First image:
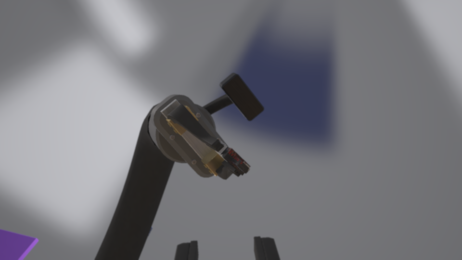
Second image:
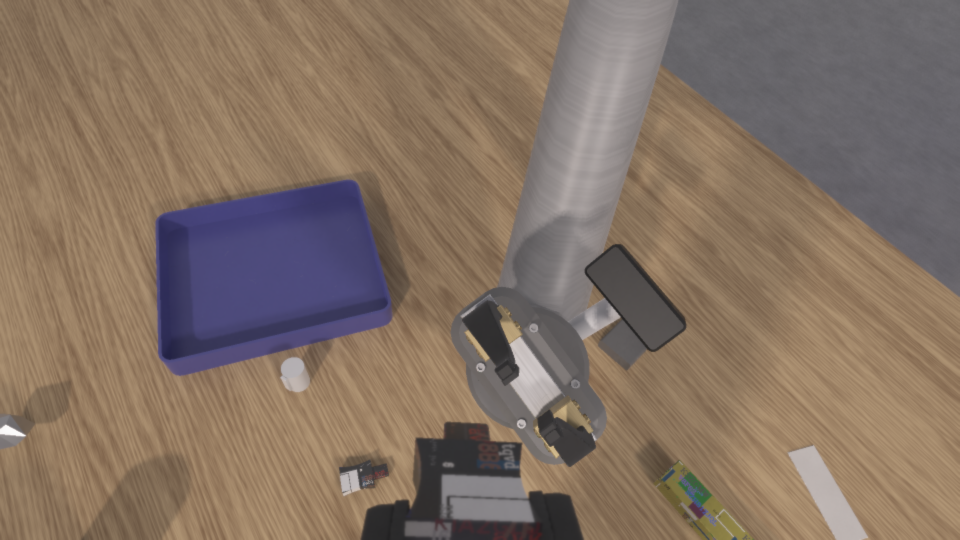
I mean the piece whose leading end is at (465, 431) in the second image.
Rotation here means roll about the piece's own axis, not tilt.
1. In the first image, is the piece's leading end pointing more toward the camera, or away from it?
toward
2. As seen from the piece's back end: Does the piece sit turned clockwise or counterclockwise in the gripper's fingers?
clockwise
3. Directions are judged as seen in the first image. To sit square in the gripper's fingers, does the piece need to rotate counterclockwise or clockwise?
clockwise
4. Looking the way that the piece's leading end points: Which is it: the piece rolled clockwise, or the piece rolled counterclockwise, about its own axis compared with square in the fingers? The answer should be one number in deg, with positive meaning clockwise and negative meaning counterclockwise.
7
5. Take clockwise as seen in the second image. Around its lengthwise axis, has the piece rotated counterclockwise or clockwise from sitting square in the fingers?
clockwise
